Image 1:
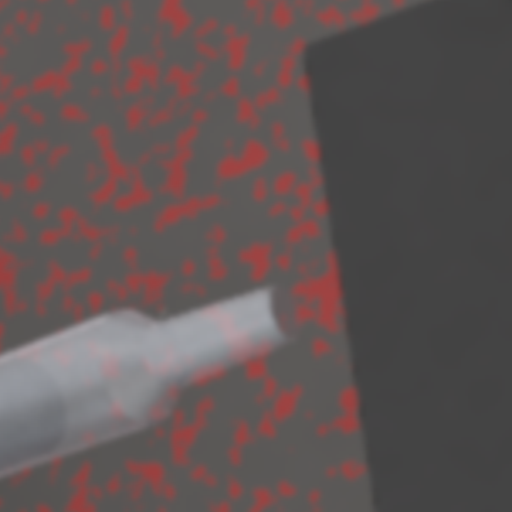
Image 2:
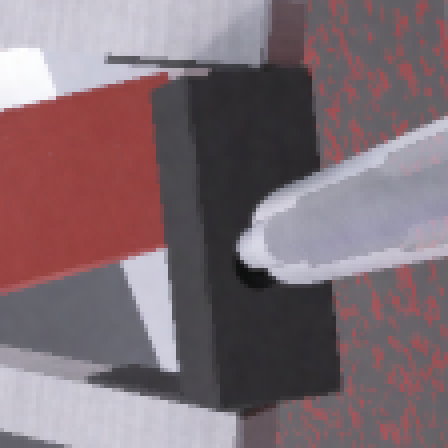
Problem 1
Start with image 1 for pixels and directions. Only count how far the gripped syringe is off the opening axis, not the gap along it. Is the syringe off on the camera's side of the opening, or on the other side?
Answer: the camera's side
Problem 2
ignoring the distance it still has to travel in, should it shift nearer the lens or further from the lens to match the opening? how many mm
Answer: further from the lens, 3 mm
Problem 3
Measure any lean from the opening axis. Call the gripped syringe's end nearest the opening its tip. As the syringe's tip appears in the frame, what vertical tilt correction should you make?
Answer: Tip tilted down
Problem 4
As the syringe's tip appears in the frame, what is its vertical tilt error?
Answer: Tip tilted up
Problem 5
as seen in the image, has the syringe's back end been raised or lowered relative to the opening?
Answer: it's been lowered.
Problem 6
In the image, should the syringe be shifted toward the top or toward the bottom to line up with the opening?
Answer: Toward the top
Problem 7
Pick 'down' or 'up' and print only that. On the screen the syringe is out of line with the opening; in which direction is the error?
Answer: down
